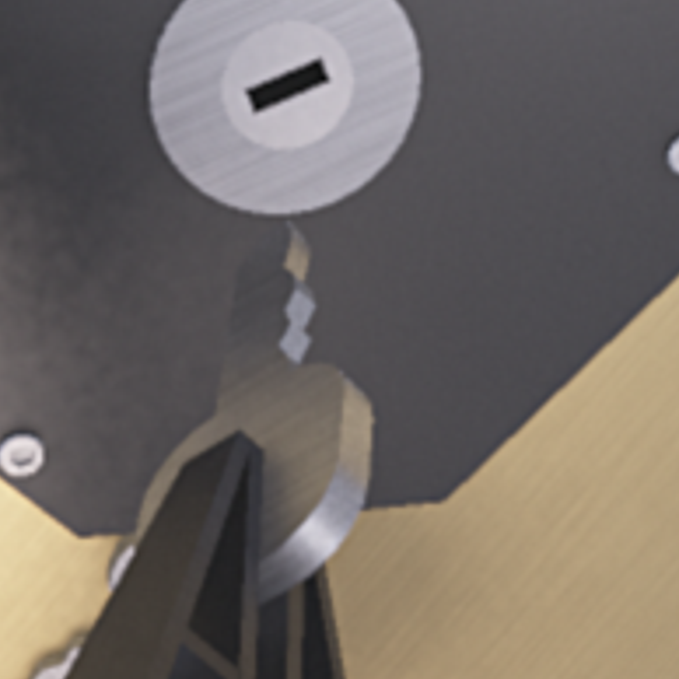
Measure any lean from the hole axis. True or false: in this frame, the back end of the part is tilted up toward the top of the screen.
False
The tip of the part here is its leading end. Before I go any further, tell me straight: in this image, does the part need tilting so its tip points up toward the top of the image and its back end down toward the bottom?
No
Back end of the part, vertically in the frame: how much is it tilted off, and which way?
13.1°, down
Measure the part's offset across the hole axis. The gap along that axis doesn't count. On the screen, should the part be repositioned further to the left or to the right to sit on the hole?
It should be repositioned further to the right.
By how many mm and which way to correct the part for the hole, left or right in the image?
8.0 mm right
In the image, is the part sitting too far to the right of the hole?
No
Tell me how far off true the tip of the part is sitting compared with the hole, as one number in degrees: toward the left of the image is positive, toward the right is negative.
-17.3°
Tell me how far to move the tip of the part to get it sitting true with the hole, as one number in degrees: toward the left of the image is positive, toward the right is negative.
17.3°
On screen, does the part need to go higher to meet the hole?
Yes
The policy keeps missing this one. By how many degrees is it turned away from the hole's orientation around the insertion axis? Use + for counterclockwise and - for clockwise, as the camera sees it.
20.4°
